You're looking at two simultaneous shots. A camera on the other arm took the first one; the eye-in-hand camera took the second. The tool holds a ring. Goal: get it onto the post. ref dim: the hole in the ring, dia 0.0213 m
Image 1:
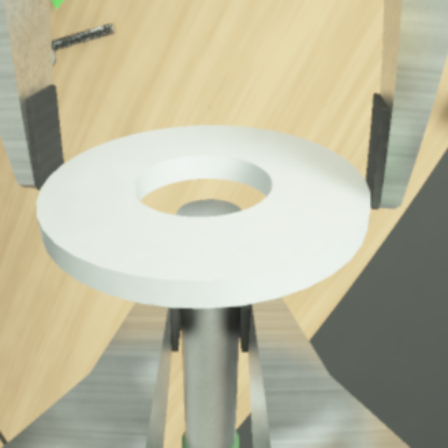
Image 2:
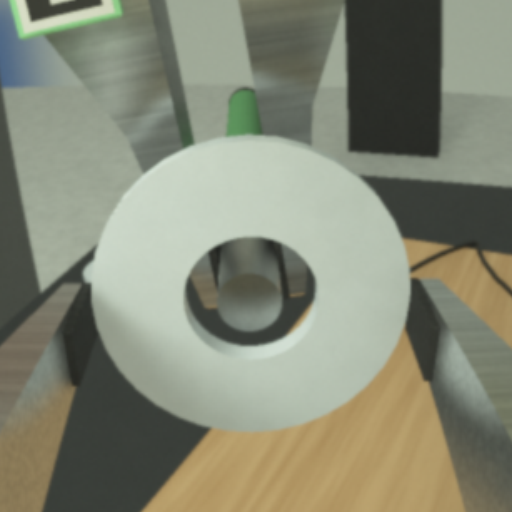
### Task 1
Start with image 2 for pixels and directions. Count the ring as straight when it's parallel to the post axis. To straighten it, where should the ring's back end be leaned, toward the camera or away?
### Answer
It should be leaned away from the camera.
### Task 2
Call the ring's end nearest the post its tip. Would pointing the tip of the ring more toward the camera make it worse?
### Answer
No
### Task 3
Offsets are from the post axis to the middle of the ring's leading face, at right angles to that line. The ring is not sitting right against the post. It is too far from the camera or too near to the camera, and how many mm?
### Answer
Too near to the camera, by 4.2 mm.
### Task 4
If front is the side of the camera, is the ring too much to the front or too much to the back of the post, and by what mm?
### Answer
Too much to the front, 4.2 mm.
